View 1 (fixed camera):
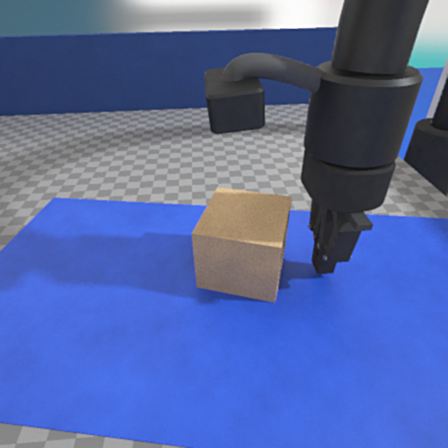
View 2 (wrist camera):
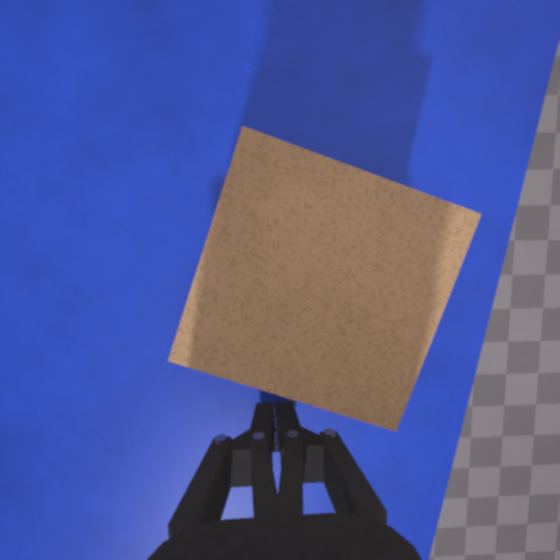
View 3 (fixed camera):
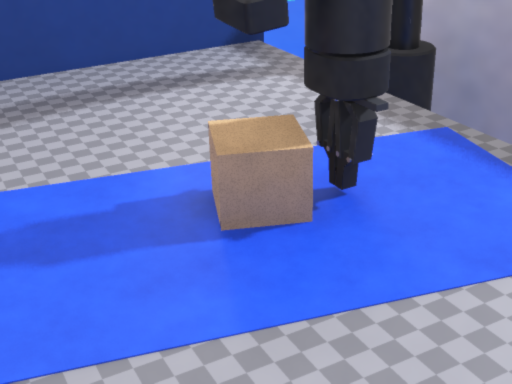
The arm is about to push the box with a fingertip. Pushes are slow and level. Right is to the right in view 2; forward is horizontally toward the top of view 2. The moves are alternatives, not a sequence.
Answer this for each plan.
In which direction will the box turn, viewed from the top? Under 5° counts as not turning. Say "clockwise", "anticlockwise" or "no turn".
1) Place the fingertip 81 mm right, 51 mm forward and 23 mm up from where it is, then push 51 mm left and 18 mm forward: no turn
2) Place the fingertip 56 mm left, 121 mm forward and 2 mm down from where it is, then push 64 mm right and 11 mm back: clockwise
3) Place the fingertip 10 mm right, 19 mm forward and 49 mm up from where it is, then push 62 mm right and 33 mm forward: anticlockwise
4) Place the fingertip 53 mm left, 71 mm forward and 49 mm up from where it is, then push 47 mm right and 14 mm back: anticlockwise
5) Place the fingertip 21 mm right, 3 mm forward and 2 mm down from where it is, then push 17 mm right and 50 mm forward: anticlockwise
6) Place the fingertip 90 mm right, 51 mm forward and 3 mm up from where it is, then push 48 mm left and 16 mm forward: no turn
